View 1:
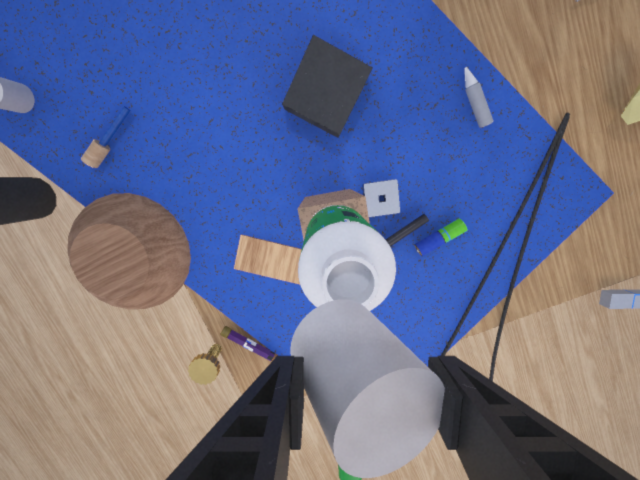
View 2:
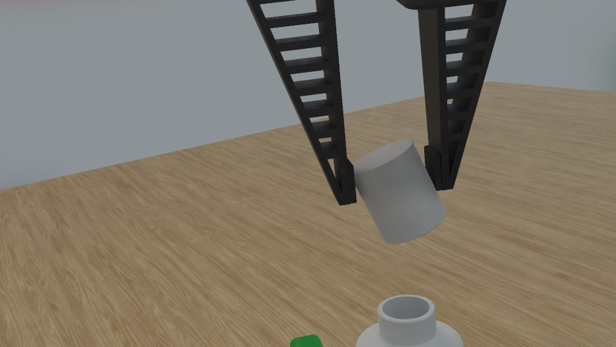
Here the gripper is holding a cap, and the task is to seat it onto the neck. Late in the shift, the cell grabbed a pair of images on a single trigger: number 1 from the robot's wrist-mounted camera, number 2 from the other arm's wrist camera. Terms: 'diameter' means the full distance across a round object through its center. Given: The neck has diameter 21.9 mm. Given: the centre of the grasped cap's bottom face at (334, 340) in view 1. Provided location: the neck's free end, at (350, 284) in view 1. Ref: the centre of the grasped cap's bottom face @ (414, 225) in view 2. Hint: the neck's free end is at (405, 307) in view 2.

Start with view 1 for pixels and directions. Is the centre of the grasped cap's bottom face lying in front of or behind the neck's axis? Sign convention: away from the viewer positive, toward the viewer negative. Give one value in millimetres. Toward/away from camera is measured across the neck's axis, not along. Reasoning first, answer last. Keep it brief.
View 1: leading end at (334, 340), neck at (350, 284)
View 2: leading end at (414, 225), neck at (405, 307)
Let g be the gap along the axis, d the offset away from view 1's camera, and s the offset to the right in view 1
s ≈ -8.3 mm
In view 1 it looks 14.2 mm out along the axis: 0.35 g + 0.93 d + 0.09 s = 14.2
In view 2 it looks 30.0 mm out along the axis: 0.88 g + 0.43 d - 0.19 s = 30.0
Solving: g = 30.0 mm, d = 4.8 mm
Final answer: 4.8
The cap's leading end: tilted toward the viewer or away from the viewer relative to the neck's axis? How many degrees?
9° toward
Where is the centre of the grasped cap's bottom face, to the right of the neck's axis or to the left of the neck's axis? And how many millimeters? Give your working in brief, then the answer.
Leading end at (334, 340), neck at (350, 284)
Gap along the axis ≈ 29.9 mm
Pushed straight on, it lands at (330, 299)
Its miss has a component of 22.1 px to the left
Scale that way ≈ 2.67 px/mm
Offset = 22.1 / 2.67 = 8.3 mm
Final answer: 8.3 mm left
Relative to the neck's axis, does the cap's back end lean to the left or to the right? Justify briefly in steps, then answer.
Leading end at (334, 340)
20 mm back along its center line: (368, 389)
If it were straight, that would be at (338, 387)
The difference has a component of 29.5 px to the right
At about 4.45 px/mm, that's 29.5 / 4.45 = 6.6 mm
Its back end leans asin(6.6 / 20) = 19° that way, so its leading end points to the left
Final answer: Right
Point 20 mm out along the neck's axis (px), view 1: (356, 305)
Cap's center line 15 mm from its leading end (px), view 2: (397, 191)
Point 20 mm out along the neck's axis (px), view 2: (402, 259)
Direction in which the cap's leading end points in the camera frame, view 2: [0.46, 0.86, 0.21]
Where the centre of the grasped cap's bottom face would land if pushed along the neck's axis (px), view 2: (419, 297)
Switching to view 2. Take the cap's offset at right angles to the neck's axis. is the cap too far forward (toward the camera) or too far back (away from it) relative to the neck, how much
too far back, 7.9 mm
